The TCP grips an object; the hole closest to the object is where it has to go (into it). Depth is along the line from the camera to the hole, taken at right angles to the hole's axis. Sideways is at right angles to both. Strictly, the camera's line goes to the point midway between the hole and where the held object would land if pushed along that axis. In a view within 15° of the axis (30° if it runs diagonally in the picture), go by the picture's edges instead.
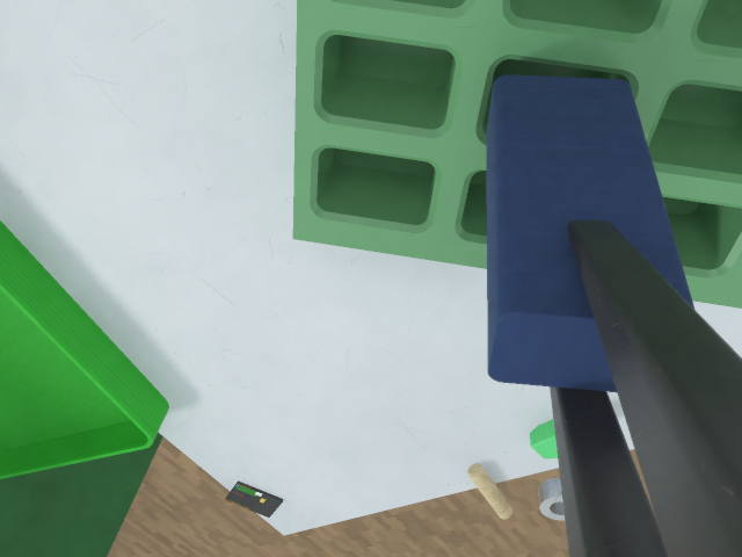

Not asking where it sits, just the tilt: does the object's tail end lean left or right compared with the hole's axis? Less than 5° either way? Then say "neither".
neither

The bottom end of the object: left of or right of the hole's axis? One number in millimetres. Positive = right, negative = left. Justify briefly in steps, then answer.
Tip at [555, 114], hole at [554, 110]
Gap along the axis ≈ 3.1 mm
Pushed straight in, it lands at [554, 109]
Its miss has a component of 0.4 px right
Scale that way ≈ 3.62 px/mm
Offset = 0.4 / 3.62 = 0.1 mm
Answer: 0.1

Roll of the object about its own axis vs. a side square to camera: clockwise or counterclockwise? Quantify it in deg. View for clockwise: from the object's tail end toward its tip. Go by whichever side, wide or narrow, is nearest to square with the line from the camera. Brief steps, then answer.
Across its tip, its midline runs from [489, 111] to [622, 117]
Square to the camera, that would run from [490, 127] to [625, 100]
So it's rolled about 17° clockwise
Answer: 17° clockwise

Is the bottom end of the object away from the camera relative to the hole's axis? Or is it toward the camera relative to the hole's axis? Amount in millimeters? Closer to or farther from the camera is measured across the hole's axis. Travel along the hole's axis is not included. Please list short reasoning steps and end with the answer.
Tip at [555, 114], hole at [554, 110]
Gap along the axis ≈ 3.1 mm
Pushed straight in, it lands at [554, 109]
Its miss has a component of 0.8 px toward the camera
Scale that way ≈ 3.16 px/mm
Offset = 0.8 / 3.16 = 0.3 mm
Answer: 0.3 mm toward

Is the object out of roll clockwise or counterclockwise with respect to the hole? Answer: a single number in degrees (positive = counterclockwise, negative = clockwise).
5

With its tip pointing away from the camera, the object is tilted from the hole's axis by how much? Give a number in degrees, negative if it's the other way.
-9

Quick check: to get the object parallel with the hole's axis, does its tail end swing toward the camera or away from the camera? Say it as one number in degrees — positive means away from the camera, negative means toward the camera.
-9
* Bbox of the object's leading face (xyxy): [484, 73, 634, 151]
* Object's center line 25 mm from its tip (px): [562, 168]
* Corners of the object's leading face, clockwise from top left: [494, 73], [634, 79], [611, 151], [484, 144]
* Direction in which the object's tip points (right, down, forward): [0.12, -0.74, 0.67]
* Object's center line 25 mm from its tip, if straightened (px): [564, 155]
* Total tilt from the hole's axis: 9°
